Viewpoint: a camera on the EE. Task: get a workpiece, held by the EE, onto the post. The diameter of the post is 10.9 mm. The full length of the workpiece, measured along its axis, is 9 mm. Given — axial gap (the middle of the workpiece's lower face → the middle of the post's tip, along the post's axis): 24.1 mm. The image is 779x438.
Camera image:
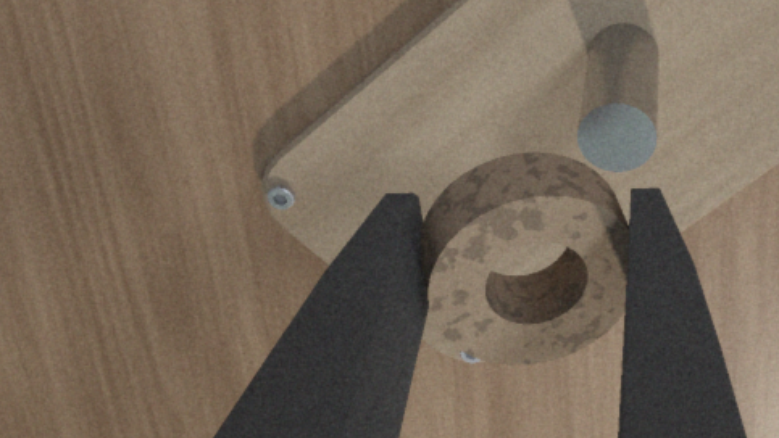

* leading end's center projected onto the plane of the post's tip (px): x=541, y=136

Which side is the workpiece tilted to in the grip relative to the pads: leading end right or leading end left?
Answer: left
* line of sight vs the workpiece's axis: 38°

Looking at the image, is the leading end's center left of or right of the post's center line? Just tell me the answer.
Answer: left

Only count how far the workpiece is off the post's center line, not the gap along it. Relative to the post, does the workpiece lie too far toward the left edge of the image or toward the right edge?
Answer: It lies too far toward the left edge.
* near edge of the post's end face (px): x=622, y=103

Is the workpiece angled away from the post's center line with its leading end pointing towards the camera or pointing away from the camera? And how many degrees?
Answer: towards, 1°
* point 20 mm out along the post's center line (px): x=610, y=219
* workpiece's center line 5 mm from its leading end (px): x=530, y=261
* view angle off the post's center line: 30°
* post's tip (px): x=617, y=138

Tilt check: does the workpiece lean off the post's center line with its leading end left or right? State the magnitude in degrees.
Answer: left, 16°

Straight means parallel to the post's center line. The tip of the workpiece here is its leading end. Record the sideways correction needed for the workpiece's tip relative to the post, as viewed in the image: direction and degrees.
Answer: Right, 16°
